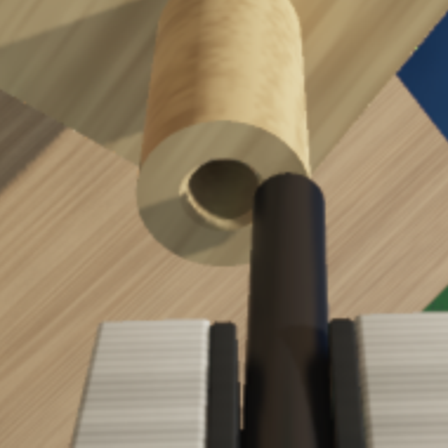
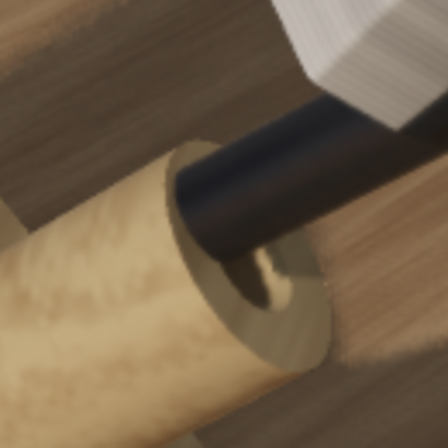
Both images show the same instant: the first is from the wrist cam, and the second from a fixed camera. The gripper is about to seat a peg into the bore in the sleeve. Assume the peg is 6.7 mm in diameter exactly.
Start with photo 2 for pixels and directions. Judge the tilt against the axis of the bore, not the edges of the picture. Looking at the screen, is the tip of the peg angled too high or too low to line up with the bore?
Too high

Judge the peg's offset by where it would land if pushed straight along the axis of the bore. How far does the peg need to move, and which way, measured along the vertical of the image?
3.5 mm toward the bottom

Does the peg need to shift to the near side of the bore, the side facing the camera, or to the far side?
far
